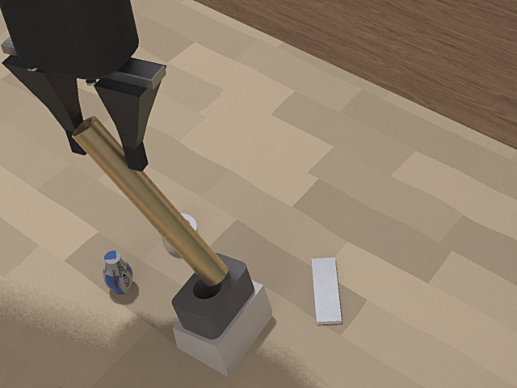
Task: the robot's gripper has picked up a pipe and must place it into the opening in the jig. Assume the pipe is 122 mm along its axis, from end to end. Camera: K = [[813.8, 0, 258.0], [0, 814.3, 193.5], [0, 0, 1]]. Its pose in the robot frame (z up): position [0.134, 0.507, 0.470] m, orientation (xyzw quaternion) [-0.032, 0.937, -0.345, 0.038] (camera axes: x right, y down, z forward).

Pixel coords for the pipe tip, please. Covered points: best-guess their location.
(216, 275)

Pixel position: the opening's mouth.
(207, 287)

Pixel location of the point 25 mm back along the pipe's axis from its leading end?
(192, 248)

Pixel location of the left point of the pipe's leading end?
(205, 283)

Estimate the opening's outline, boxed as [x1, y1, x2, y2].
[192, 276, 221, 299]

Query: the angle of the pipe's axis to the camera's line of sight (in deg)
60

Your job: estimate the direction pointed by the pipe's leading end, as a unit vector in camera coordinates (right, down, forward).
[0.55, 0.69, 0.46]

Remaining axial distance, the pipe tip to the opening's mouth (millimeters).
3.2 mm

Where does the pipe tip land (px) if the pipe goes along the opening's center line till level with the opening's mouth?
(218, 279)

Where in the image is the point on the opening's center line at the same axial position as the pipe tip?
(205, 284)

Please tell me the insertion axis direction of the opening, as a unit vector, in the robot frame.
[-0.19, 0.10, -0.98]

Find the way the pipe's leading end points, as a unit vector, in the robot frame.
[-0.53, 0.18, -0.83]

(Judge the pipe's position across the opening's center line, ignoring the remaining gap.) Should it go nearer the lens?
Yes

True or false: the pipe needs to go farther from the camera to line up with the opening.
False

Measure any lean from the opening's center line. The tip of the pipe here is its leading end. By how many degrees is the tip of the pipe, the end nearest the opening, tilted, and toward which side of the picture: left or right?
17° to the right

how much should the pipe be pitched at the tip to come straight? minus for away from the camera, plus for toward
-14°

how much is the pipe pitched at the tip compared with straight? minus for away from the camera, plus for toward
+14°
